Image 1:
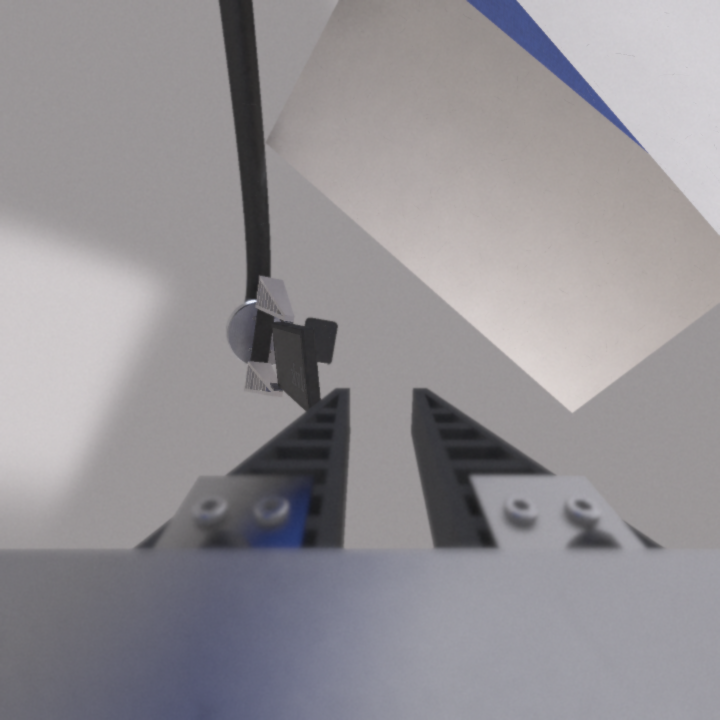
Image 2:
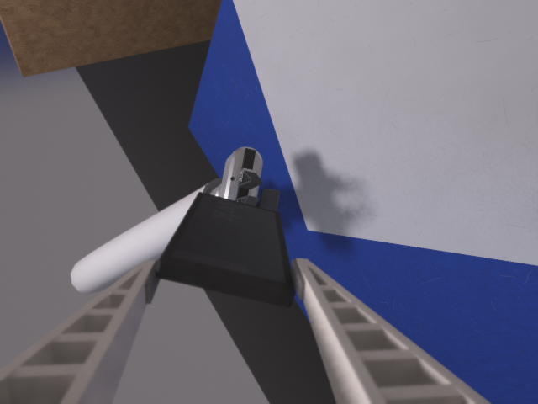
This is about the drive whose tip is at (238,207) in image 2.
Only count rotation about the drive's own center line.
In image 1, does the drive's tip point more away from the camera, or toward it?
toward
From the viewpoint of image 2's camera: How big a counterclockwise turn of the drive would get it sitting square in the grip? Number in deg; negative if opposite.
14
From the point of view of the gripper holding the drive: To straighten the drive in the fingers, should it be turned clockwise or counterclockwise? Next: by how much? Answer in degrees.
14° counterclockwise
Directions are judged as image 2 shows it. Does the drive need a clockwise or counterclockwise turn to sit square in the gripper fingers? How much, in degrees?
14° counterclockwise
